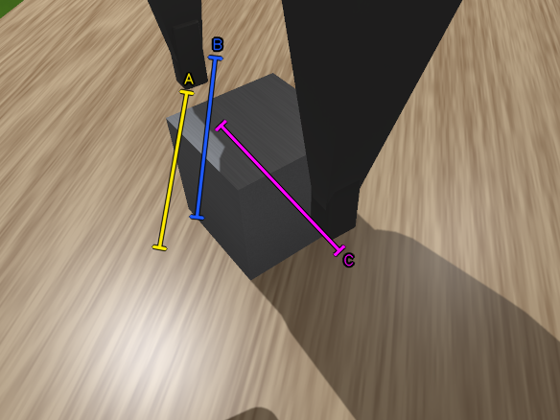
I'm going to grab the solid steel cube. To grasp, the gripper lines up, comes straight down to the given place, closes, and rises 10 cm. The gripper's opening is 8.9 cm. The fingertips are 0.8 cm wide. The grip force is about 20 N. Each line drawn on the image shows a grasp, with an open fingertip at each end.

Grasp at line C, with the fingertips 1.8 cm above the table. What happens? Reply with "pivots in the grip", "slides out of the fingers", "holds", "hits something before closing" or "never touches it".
holds
